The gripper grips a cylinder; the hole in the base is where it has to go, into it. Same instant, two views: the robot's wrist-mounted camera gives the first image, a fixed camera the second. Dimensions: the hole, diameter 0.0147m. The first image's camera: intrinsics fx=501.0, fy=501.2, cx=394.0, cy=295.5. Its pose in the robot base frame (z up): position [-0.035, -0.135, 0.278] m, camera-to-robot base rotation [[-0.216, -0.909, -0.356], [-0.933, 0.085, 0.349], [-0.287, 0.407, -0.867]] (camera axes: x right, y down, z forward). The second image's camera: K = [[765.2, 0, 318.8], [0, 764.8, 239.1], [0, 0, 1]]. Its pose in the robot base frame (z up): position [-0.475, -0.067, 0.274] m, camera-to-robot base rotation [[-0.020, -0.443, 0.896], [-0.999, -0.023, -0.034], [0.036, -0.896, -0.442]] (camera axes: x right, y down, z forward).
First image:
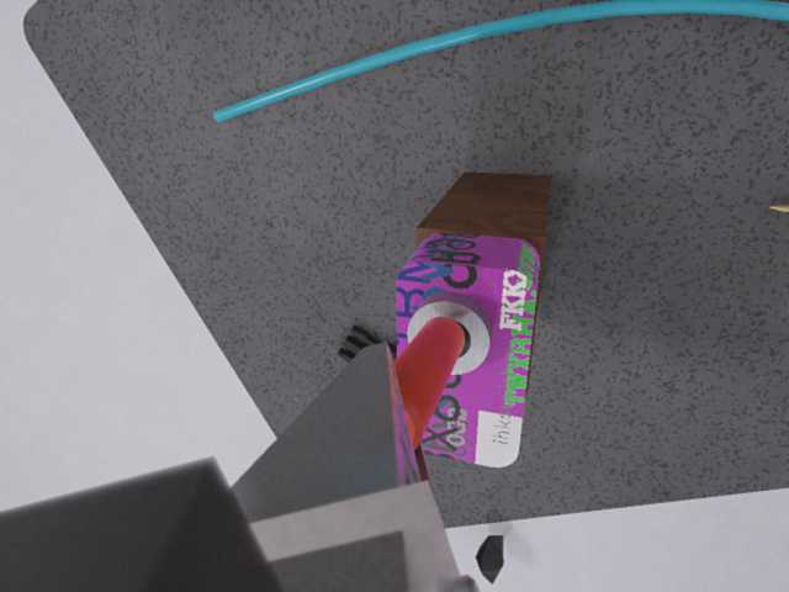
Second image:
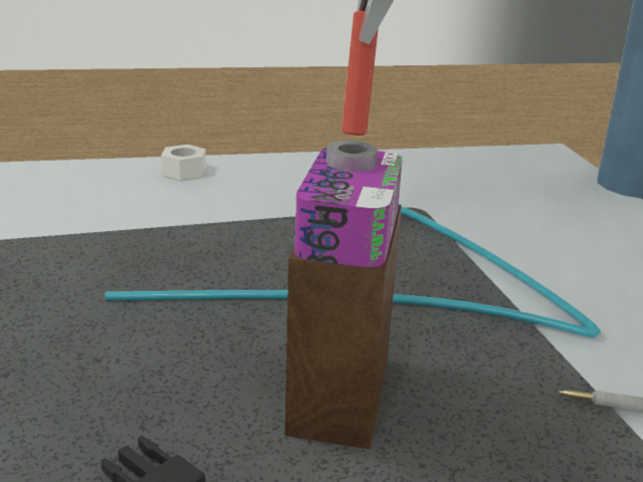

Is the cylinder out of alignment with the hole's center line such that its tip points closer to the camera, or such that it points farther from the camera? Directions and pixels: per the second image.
closer

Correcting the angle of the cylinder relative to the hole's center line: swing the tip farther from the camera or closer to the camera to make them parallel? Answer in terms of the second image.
farther

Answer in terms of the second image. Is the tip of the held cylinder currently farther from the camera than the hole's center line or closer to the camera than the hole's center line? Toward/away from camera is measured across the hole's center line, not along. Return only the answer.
farther

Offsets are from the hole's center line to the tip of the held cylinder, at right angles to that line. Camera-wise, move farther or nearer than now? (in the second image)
Nearer

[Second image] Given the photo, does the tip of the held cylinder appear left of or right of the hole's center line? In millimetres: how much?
0 mm

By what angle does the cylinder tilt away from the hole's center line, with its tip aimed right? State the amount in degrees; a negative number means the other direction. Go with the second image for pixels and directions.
-3
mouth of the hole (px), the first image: (447, 339)
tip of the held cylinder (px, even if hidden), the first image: (443, 337)
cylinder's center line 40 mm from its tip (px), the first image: (411, 387)
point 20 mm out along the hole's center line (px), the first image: (433, 374)
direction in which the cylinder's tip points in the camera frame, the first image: [0.27, -0.20, 0.94]
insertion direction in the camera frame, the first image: [0.29, -0.41, 0.87]
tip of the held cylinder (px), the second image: (353, 134)
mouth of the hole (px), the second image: (352, 148)
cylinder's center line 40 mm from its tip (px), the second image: (362, 53)
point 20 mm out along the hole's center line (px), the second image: (354, 110)
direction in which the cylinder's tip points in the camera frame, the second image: [-0.09, 0.97, 0.24]
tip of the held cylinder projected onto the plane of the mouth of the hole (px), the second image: (353, 145)
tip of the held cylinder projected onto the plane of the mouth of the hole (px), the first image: (447, 327)

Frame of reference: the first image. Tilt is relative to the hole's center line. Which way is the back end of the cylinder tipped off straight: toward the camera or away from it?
The back end is tipped toward the camera.

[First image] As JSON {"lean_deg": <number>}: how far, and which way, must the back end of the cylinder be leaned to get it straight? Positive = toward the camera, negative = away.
{"lean_deg": -12}
